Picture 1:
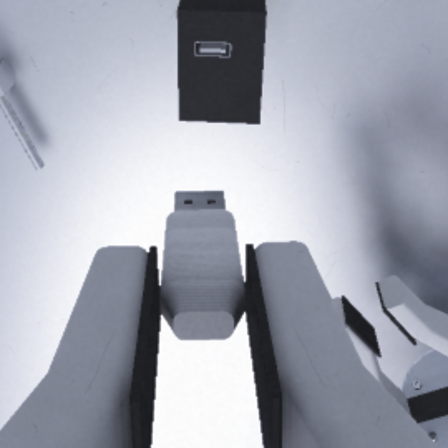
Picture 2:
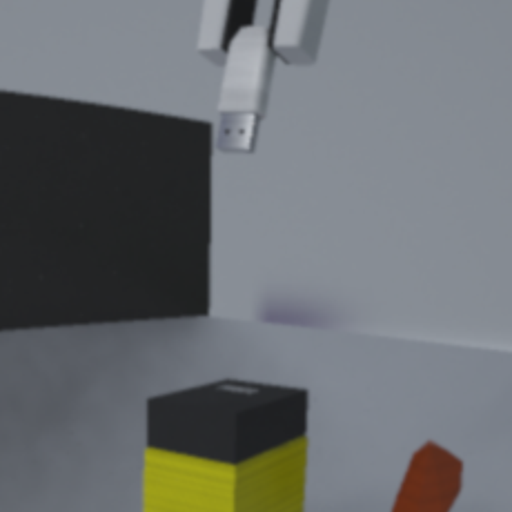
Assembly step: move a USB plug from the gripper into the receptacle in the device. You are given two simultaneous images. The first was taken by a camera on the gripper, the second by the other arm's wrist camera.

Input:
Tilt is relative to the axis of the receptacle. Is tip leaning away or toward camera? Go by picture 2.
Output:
toward
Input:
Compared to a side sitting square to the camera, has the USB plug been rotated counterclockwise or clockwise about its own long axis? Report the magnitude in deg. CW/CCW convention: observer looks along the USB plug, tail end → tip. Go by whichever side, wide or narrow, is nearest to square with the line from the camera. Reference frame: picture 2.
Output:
Can't tell exactly from this view: probably between 50° clockwise and 22° clockwise. A closer look or another angle would help.
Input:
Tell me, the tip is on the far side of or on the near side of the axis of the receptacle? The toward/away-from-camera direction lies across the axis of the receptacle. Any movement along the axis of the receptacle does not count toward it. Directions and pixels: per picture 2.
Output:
Near side
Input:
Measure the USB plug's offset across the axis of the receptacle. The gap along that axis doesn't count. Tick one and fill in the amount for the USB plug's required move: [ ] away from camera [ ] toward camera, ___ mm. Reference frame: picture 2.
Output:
Away from camera, 3.7 mm
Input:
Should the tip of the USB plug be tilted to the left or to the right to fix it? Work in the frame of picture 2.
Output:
The tip should be tilted to the right.
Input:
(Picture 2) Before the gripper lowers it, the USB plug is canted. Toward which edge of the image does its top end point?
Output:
Right
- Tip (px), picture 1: [199, 198]
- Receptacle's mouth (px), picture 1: [212, 49]
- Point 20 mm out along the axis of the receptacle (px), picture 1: [210, 74]
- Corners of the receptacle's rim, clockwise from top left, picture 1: [195, 42], [230, 43], [229, 56], [195, 55]
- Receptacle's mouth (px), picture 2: [237, 389]
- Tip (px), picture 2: [234, 150]
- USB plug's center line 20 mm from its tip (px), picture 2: [245, 92]
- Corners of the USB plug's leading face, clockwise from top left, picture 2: [215, 148], [248, 149], [254, 153], [222, 152]
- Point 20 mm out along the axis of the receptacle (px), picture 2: [239, 328]
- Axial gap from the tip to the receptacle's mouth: 77.0 mm
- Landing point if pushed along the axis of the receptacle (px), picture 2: [230, 391]
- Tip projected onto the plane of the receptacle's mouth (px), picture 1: [212, 60]
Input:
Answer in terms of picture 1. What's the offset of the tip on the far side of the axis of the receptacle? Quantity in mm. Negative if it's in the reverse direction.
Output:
4.3
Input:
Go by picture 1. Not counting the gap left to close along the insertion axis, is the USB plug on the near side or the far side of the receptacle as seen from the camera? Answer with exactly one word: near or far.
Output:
far
